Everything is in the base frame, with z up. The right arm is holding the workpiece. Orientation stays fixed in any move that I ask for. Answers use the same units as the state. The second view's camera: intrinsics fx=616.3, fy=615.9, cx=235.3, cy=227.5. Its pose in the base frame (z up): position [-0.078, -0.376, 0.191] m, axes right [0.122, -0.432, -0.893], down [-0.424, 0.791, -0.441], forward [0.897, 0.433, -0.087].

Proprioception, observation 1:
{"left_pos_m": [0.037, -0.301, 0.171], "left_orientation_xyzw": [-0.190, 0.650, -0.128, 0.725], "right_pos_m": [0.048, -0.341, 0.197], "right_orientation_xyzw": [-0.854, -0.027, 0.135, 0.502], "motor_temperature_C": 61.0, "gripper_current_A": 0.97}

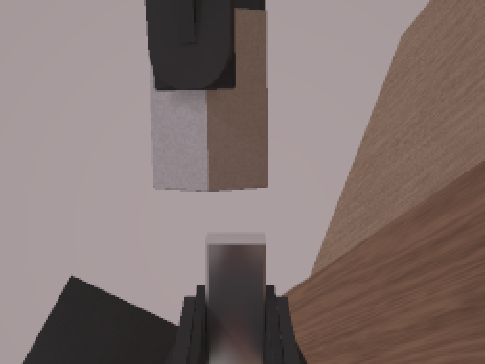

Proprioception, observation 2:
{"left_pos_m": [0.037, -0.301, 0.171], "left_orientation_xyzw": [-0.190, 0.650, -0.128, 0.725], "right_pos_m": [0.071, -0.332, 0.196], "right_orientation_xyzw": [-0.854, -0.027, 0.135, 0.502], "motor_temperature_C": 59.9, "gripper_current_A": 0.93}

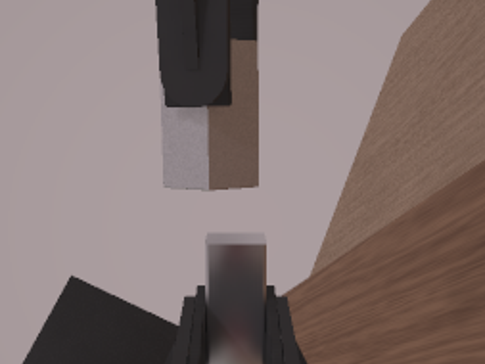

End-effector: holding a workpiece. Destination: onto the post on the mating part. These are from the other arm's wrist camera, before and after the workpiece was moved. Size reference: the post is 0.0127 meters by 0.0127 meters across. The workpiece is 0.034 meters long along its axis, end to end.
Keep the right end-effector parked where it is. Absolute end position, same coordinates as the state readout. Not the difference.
[0.071, -0.332, 0.196]
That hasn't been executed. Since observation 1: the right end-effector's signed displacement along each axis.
[0.023, 0.009, -0.001]
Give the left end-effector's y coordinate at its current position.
-0.301
